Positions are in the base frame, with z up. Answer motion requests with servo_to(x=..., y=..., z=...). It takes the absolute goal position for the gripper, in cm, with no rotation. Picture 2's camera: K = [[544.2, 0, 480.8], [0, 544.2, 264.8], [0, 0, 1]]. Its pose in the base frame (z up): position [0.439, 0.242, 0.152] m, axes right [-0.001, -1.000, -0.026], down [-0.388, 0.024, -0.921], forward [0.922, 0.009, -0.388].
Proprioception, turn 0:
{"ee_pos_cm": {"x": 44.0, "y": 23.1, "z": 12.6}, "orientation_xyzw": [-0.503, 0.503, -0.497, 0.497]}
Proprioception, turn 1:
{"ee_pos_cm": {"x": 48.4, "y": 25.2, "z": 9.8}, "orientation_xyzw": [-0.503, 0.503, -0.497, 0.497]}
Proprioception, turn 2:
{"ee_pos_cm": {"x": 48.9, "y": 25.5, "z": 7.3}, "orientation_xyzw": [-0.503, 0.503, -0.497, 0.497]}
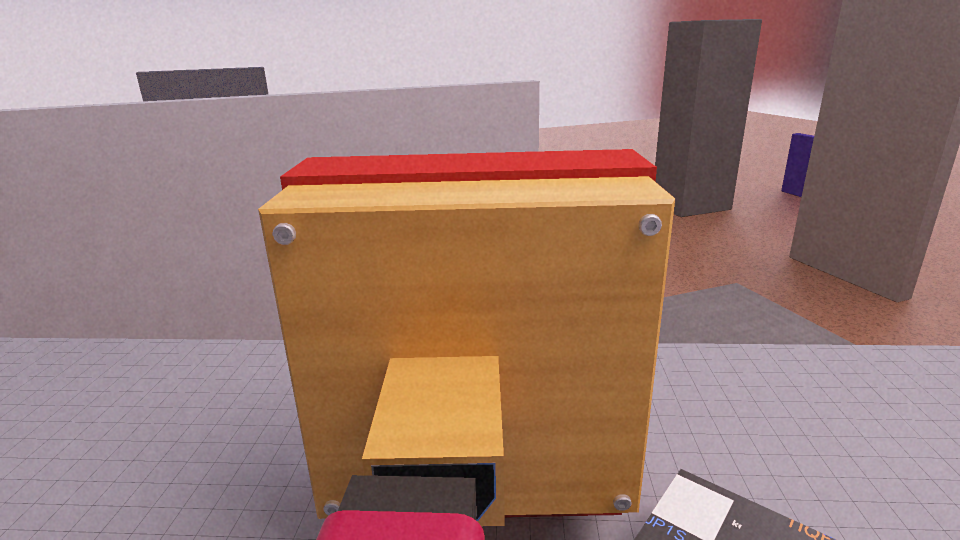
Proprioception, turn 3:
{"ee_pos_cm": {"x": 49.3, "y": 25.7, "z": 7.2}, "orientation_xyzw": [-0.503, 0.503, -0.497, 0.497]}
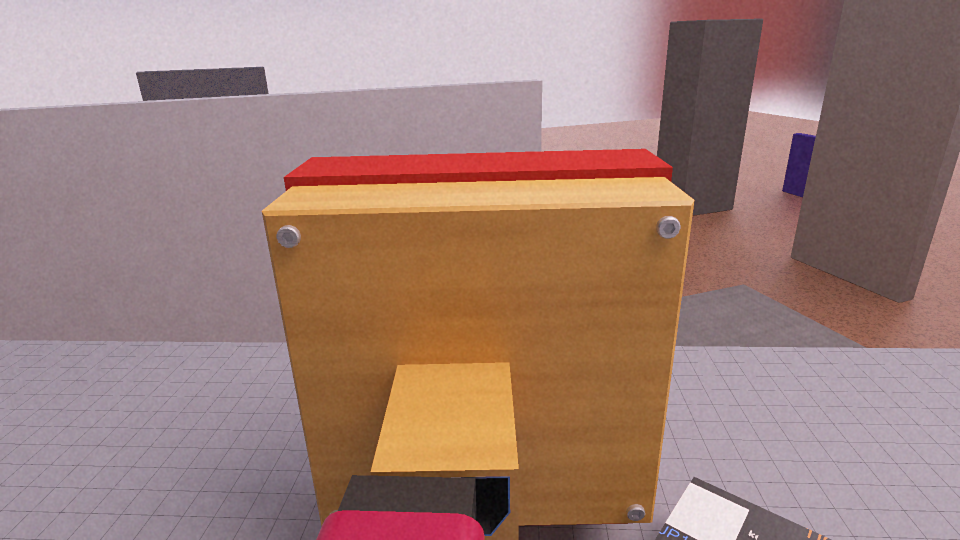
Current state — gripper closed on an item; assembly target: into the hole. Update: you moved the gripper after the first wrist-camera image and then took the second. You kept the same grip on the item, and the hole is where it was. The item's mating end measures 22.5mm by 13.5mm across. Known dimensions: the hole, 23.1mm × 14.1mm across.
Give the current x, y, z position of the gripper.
{"x": 49.3, "y": 25.7, "z": 7.2}
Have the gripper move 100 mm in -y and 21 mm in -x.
servo_to(x=47.2, y=15.7, z=7.2)
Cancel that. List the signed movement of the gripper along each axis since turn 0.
{"x": 5.3, "y": 2.6, "z": -5.4}
